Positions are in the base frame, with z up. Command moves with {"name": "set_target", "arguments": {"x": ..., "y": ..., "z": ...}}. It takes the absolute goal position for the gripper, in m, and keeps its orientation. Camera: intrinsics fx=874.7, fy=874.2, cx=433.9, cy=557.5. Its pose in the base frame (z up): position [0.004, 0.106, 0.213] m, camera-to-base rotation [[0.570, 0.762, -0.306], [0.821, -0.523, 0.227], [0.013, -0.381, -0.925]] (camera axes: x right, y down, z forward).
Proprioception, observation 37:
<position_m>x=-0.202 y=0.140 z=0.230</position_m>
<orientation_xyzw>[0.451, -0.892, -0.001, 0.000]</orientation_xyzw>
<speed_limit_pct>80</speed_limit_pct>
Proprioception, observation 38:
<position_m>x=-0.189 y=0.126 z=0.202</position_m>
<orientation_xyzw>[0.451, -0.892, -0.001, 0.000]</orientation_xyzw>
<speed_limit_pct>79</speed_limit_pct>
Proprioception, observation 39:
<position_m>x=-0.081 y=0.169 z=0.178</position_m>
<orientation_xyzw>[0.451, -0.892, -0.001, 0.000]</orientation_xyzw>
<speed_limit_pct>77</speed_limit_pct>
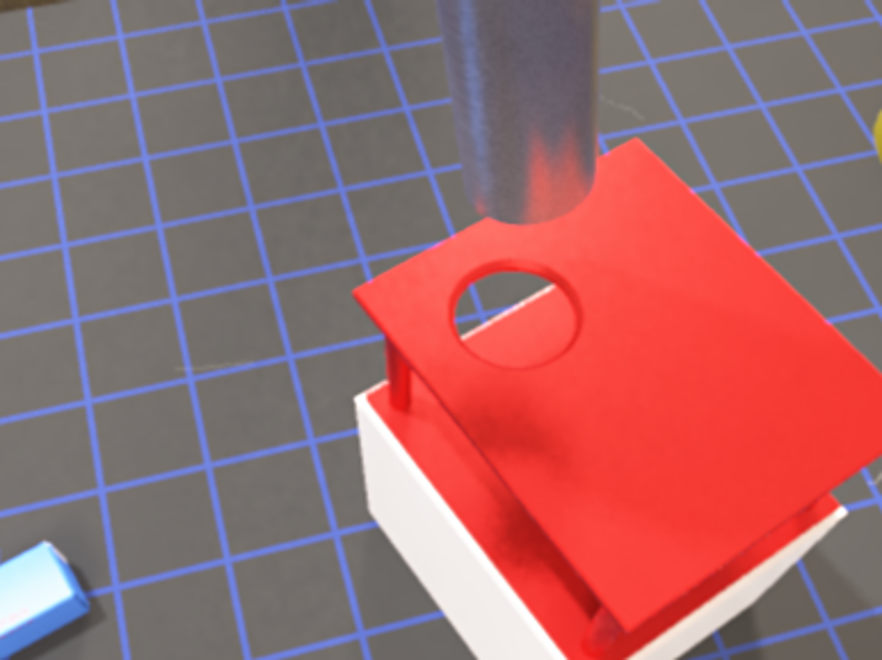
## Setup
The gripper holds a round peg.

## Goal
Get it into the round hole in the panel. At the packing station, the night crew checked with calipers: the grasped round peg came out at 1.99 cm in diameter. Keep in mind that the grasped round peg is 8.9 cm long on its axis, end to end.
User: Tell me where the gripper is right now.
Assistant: x=-0.081 y=0.169 z=0.178

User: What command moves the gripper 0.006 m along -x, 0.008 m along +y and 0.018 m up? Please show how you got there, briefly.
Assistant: Now at x=-0.081 y=0.169 z=0.178
Move by x=-0.006 y=0.008 z=0.018
x: -0.081 - 0.006 = -0.087
y: 0.169 + 0.008 = 0.177
z: 0.178 + 0.018 = 0.196
Final answer: {"name": "set_target", "arguments": {"x": -0.087, "y": 0.177, "z": 0.196}}

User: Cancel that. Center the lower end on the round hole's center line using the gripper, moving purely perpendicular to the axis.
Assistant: {"name": "set_target", "arguments": {"x": -0.076, "y": 0.165, "z": 0.178}}

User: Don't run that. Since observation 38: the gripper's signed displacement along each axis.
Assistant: x=0.108 y=0.043 z=-0.024
